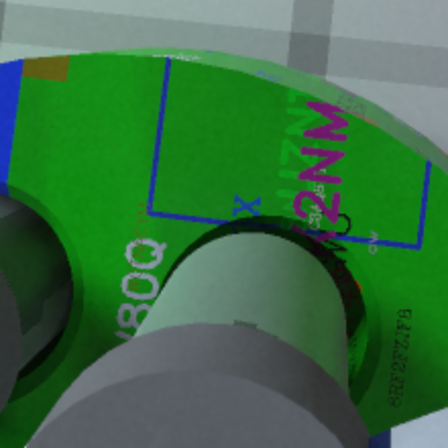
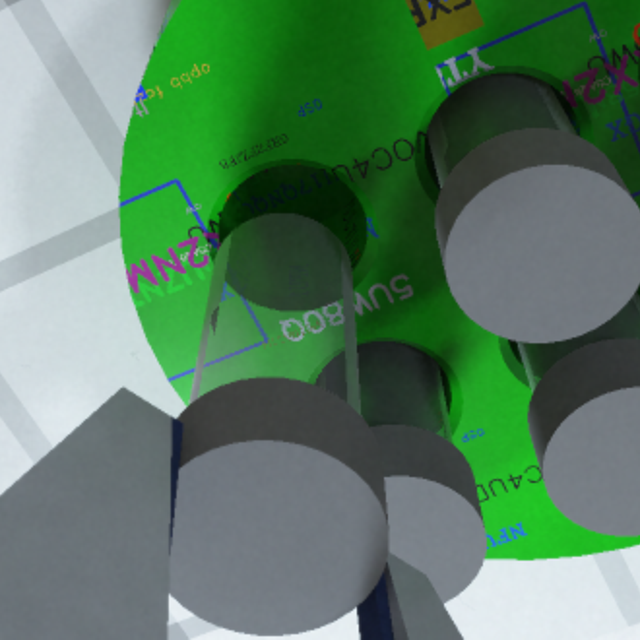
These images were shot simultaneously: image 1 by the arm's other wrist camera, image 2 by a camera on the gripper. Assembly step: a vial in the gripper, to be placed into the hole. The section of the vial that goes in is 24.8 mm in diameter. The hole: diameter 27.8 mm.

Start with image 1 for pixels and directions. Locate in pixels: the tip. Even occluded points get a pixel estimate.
(251, 327)
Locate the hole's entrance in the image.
(266, 332)
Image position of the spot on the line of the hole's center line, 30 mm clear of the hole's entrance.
(241, 398)
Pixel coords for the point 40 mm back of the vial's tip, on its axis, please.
(222, 432)
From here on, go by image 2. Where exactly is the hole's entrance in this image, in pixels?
(292, 237)
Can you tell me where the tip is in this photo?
(282, 273)
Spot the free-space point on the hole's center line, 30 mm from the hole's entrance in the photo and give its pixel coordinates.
(291, 324)
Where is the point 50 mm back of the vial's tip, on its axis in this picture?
(273, 440)
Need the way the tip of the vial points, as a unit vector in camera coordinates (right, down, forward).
[0.03, -0.38, 0.92]
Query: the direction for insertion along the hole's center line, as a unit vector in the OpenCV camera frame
[0.02, -0.42, 0.91]
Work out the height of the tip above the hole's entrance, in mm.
9.0 mm
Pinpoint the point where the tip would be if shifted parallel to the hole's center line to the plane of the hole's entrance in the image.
(283, 249)
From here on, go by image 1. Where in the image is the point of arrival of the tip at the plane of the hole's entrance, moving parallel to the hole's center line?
(257, 311)
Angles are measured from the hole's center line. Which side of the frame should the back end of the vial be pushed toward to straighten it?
Left
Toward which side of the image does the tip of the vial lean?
Left
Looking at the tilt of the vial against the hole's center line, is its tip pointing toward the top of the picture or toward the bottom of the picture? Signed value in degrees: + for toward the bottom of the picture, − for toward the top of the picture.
-0.5
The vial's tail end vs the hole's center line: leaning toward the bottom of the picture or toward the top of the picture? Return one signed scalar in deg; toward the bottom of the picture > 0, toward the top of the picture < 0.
0.5
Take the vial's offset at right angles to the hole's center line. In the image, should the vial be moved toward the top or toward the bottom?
Bottom
